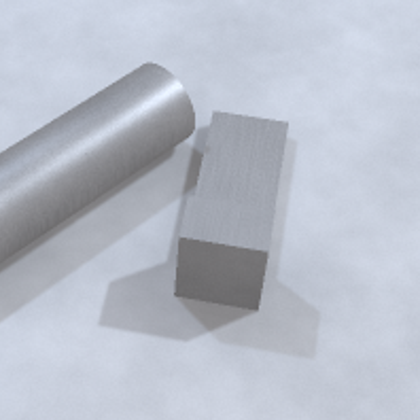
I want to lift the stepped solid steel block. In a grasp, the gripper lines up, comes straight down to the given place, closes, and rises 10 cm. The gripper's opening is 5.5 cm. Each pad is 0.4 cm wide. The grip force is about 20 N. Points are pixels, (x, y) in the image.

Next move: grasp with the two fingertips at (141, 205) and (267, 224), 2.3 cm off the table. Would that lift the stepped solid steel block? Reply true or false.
false
